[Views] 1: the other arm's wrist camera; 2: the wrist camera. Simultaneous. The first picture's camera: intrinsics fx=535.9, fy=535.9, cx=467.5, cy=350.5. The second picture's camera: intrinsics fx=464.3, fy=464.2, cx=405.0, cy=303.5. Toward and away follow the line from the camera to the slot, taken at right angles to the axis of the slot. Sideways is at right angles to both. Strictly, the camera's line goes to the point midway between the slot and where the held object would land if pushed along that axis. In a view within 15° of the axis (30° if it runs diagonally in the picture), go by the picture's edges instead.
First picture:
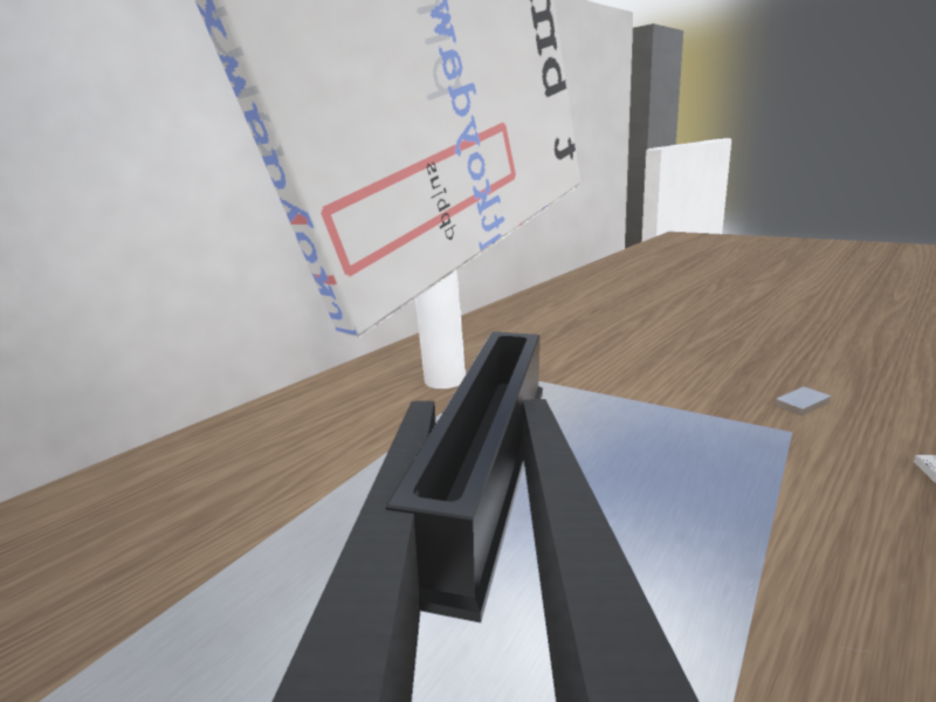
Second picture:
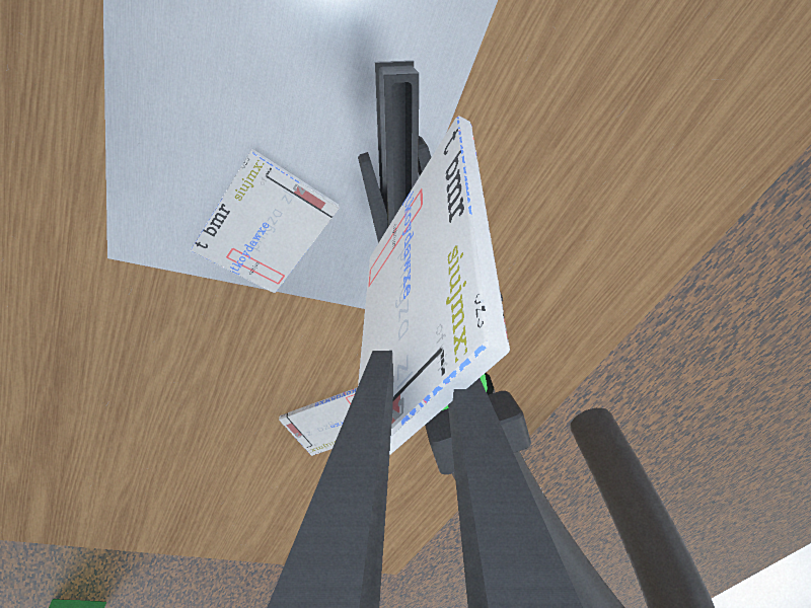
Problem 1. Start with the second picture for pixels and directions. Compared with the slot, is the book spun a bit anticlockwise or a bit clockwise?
clockwise
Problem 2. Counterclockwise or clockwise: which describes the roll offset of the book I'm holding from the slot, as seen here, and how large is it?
Clockwise, 26°.
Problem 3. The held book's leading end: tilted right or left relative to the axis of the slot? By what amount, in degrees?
14° right
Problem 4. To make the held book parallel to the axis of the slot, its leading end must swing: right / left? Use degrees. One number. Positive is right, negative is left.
-14
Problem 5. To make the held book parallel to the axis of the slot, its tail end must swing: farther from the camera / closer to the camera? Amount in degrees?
6° closer
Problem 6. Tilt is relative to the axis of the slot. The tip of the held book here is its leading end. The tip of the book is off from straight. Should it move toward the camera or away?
away
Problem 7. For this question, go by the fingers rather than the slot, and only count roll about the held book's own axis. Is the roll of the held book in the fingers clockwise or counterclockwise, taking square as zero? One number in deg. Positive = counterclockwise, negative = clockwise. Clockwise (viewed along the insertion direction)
-29
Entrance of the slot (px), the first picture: [485, 394]
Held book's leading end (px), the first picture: [481, 247]
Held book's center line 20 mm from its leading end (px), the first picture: [460, 164]
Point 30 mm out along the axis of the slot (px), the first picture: [483, 284]
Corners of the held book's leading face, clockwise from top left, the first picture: [340, 335], [562, 187], [578, 186], [357, 339]
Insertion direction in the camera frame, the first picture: [0.02, 0.92, 0.38]
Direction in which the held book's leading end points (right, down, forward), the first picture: [0.25, 0.84, 0.49]
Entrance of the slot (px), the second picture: [402, 172]
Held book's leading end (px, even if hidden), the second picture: [414, 198]
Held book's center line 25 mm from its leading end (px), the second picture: [414, 233]
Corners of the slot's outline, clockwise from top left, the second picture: [391, 82], [412, 81], [411, 244], [394, 245]
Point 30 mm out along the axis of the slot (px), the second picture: [413, 196]
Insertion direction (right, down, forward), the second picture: [-0.18, -0.60, 0.78]
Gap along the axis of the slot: 38.5 mm
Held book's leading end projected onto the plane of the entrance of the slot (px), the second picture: [400, 167]
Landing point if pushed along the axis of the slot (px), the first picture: [482, 389]
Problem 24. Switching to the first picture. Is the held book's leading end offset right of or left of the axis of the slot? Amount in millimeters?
0.6 mm left
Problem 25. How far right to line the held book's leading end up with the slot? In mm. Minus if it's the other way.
0.6
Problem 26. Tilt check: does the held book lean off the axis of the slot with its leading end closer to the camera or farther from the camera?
Farther
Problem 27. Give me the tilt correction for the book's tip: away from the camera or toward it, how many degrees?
Toward the camera, 8°
